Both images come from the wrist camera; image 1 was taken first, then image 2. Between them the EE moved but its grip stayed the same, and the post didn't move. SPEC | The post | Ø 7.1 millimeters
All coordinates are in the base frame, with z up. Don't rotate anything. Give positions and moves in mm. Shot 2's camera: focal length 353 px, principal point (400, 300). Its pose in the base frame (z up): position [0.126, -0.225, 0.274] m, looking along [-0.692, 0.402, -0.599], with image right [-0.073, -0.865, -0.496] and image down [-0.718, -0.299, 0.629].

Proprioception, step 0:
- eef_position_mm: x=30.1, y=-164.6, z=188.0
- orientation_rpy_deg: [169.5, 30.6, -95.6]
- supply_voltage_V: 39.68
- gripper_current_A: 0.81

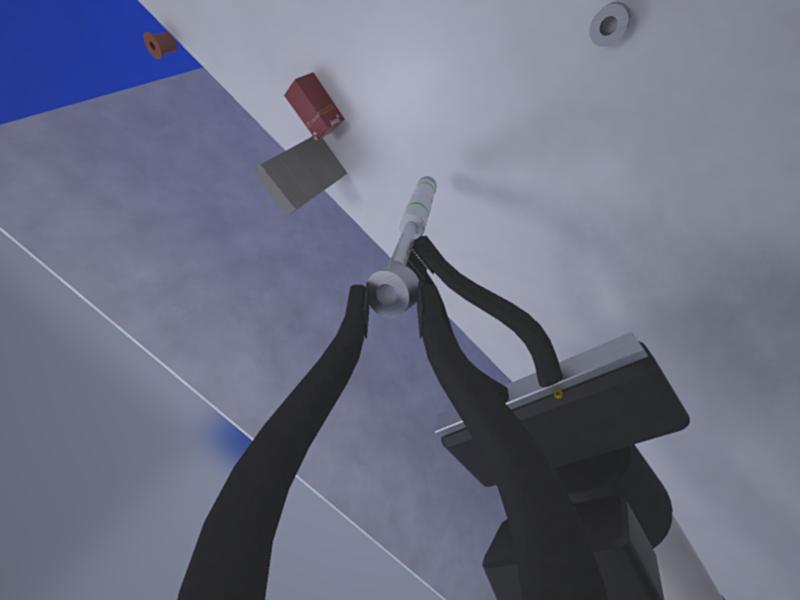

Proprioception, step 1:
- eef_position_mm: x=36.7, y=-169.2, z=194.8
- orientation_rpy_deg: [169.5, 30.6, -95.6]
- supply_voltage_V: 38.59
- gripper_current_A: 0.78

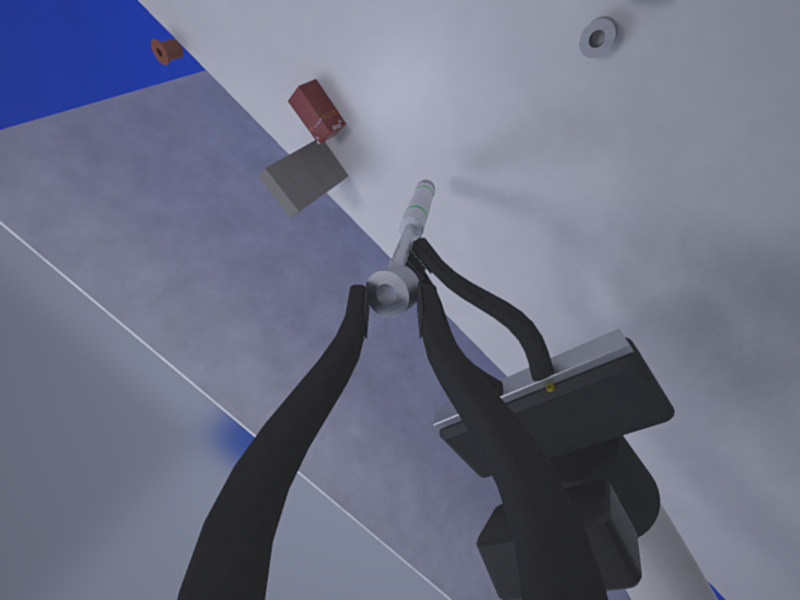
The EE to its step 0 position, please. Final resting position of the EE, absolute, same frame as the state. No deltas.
x=30.1, y=-164.6, z=188.0
